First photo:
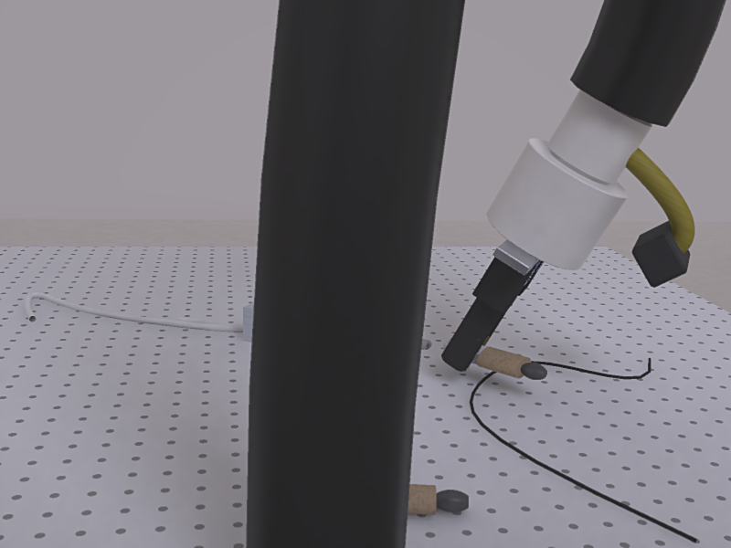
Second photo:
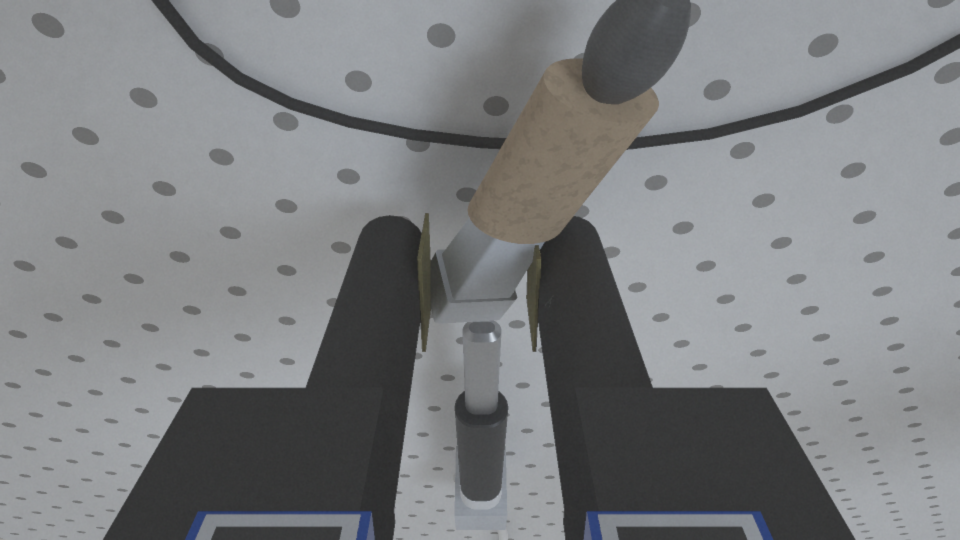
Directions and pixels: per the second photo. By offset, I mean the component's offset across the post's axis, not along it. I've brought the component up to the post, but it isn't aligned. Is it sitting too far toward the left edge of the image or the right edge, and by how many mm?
The left edge, 4.4 mm

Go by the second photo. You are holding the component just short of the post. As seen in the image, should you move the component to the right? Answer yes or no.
Yes

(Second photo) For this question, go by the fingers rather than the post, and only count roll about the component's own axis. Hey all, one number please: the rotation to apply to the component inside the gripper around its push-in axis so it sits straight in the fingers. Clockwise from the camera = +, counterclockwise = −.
15°

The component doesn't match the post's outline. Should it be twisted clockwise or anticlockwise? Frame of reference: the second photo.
clockwise

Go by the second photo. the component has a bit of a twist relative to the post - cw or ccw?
ccw

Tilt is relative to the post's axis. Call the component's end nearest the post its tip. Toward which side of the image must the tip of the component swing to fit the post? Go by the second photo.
Right

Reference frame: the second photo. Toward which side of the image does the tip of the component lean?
Left

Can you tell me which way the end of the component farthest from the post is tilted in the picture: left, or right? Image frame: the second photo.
Right

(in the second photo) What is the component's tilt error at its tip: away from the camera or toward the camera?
The tip is off by 2° away from the camera.

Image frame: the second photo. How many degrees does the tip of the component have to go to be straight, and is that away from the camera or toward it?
2°, toward the camera

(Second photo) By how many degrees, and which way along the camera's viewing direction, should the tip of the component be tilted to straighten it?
2° toward the camera
